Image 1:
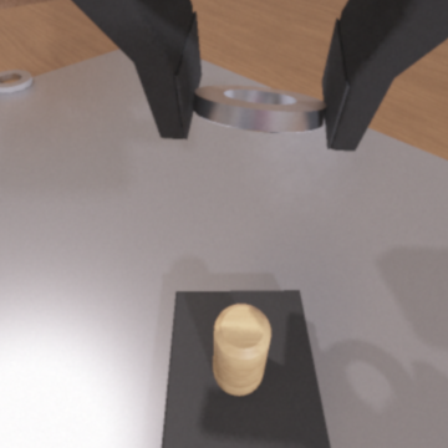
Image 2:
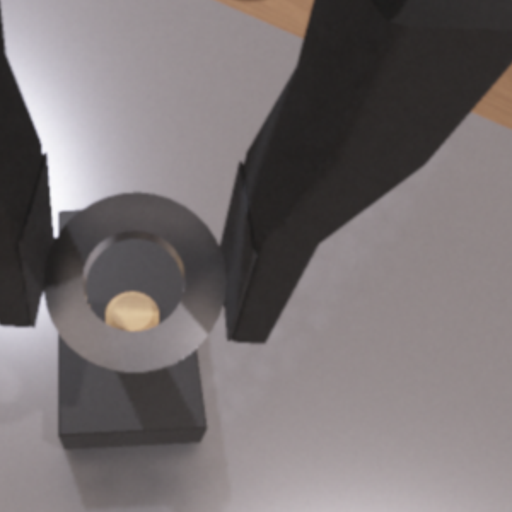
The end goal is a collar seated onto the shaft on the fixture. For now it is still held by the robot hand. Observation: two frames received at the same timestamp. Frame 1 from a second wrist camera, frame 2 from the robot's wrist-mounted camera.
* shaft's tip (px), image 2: (132, 311)
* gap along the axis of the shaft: 55.2 mm
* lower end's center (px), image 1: (258, 115)
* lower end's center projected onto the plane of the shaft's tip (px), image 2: (131, 389)
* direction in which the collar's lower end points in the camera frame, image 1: [-0.10, 0.95, 0.31]
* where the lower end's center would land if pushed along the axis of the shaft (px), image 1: (244, 254)
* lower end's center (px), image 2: (134, 286)
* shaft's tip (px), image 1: (243, 326)
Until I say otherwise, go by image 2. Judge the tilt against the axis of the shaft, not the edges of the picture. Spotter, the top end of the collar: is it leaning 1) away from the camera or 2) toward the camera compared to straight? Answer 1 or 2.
2
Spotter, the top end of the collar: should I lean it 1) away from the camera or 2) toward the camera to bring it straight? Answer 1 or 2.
1
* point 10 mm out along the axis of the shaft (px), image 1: (245, 307)
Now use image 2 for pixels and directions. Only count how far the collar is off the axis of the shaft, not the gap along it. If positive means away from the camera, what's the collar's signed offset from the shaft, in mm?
-25.0 mm
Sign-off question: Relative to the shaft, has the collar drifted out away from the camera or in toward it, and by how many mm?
In toward the camera, 25.0 mm
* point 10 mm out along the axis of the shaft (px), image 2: (132, 294)
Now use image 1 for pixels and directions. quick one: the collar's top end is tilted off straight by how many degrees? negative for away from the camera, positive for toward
-19°
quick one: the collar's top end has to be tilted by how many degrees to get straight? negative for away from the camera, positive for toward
+19°
